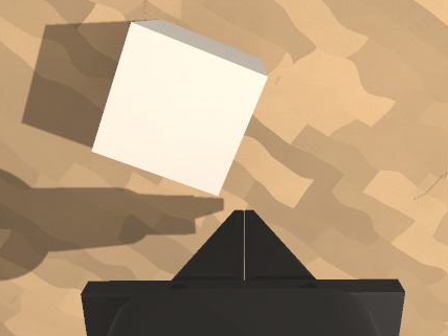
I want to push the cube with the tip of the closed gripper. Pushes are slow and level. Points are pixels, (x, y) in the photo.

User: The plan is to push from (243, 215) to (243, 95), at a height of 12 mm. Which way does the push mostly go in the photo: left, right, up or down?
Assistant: up

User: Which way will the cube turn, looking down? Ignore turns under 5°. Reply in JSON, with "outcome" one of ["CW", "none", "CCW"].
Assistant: {"outcome": "CCW"}
